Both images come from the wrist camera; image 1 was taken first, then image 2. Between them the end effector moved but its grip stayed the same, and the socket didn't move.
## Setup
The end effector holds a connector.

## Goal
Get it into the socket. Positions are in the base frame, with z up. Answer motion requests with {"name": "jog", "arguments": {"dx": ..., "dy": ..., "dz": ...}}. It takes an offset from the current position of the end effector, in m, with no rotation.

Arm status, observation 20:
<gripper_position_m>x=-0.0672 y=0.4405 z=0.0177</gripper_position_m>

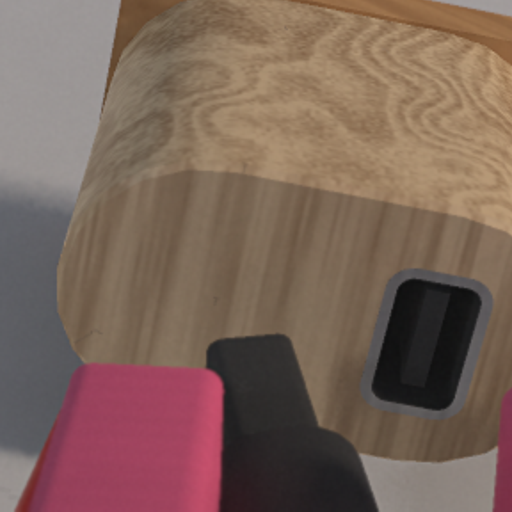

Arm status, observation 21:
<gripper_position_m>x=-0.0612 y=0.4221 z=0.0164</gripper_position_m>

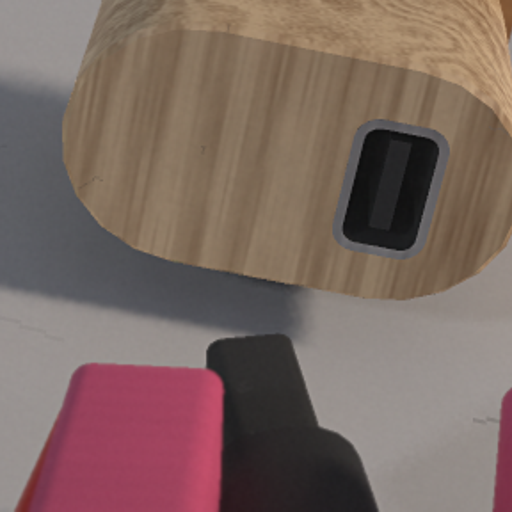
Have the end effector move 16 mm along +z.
{"name": "jog", "arguments": {"dx": 0.0000, "dy": 0.0000, "dz": 0.0160}}

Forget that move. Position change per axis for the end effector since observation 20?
x=0.0060 y=-0.0184 z=-0.0013
